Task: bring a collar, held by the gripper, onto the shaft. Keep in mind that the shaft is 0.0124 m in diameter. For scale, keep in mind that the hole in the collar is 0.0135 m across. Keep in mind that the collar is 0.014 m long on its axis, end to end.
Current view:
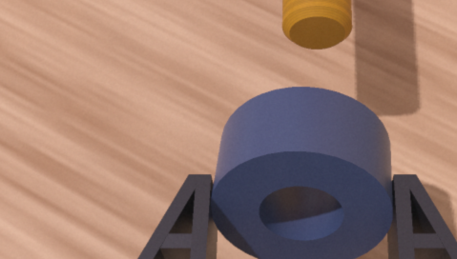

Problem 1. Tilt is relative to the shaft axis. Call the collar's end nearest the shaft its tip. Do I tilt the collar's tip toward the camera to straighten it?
Yes.

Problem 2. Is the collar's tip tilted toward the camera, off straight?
No.

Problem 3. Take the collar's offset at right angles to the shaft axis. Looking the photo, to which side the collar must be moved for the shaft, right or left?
Right

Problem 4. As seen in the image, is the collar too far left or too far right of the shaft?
Too far left

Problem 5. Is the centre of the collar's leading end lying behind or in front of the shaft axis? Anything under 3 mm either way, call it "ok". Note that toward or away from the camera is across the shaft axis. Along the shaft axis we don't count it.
behind

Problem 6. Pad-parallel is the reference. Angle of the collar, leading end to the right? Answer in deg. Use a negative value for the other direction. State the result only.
2.9

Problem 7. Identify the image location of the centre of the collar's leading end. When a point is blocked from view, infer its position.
[305, 149]

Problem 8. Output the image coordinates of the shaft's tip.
[317, 33]

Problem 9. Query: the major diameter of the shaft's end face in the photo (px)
56 px

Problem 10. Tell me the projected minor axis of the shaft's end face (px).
33 px

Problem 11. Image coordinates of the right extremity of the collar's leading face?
[390, 151]

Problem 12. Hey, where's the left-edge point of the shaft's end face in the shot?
[289, 33]

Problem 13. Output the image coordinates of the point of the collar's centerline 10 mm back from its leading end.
[302, 193]

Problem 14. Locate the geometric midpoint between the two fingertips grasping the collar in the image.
[302, 190]

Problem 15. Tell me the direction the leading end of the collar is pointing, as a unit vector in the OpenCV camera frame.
[0.05, -0.74, 0.67]

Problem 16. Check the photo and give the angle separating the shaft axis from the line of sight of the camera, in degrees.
54.3°

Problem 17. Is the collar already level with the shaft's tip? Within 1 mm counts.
no

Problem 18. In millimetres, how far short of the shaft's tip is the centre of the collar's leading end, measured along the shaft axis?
20.3 mm

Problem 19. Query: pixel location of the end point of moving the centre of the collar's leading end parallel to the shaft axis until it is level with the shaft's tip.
[305, 49]

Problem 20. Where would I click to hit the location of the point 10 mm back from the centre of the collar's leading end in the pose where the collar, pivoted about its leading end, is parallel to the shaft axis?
[305, 202]
